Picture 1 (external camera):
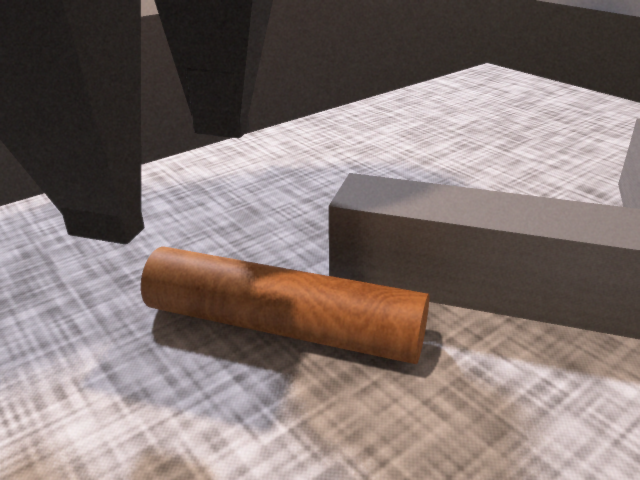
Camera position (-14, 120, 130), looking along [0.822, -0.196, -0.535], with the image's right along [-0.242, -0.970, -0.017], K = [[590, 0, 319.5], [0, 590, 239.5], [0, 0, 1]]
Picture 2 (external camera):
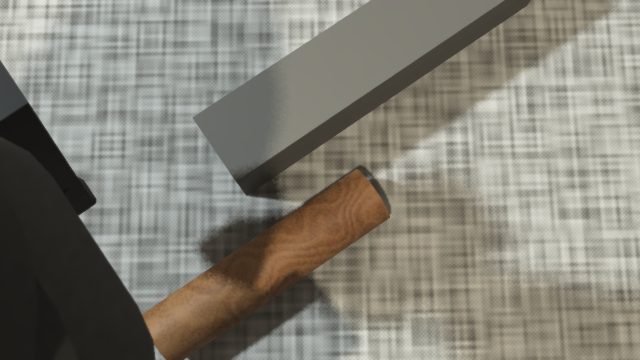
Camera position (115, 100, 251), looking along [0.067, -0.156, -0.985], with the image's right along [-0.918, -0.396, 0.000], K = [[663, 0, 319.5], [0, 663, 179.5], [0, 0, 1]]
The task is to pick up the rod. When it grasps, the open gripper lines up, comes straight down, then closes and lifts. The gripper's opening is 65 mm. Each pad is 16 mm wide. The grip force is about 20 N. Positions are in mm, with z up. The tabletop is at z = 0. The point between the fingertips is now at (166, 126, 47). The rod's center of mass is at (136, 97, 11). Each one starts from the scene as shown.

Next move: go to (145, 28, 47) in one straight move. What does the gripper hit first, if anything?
Nothing

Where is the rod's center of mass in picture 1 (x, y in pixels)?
(282, 301)

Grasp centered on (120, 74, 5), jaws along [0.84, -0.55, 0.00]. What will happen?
A finger hits the L-shaped piece on the way in.

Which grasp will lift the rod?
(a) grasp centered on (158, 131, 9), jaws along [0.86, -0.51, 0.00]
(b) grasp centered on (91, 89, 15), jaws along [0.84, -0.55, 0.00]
(a)

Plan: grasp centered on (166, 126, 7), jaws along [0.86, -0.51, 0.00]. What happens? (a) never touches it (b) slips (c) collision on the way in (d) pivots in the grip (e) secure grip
e
